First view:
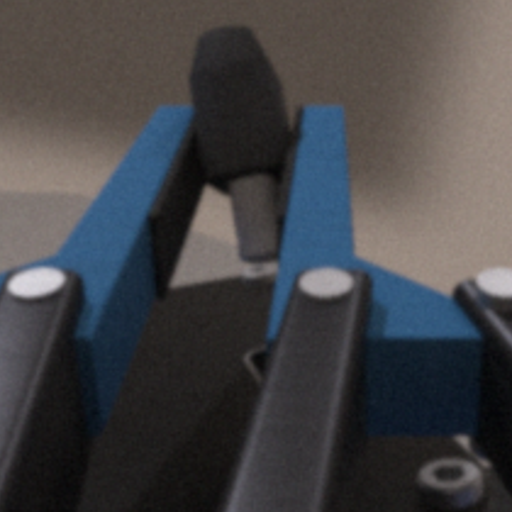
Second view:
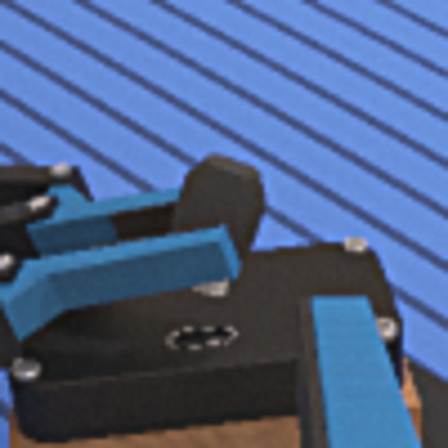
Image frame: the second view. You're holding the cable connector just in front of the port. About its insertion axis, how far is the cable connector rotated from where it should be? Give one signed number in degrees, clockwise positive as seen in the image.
+20°
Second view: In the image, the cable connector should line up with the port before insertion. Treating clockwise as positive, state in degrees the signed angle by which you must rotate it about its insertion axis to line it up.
-20°
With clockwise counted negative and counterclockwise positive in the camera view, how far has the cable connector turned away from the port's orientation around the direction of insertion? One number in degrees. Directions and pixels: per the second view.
-20°
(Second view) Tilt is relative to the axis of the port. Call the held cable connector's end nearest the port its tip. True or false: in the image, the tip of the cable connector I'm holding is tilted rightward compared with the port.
False
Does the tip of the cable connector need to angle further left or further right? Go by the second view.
Further right
